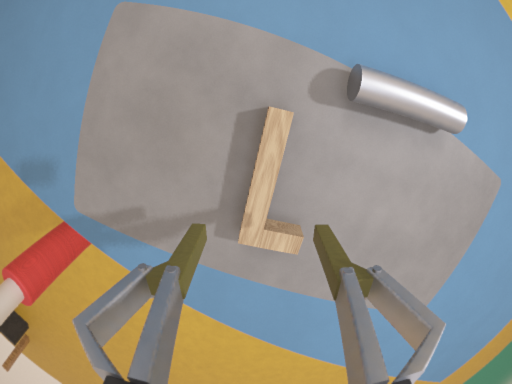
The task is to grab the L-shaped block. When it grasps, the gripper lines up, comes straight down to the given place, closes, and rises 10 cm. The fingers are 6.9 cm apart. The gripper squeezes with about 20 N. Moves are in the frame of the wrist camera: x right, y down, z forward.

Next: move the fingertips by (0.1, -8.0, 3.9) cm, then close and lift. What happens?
It's held firmly, and lifts cleanly.

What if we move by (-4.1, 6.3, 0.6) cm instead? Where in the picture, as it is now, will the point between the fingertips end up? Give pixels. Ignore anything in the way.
(203, 314)

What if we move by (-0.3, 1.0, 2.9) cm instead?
(255, 239)
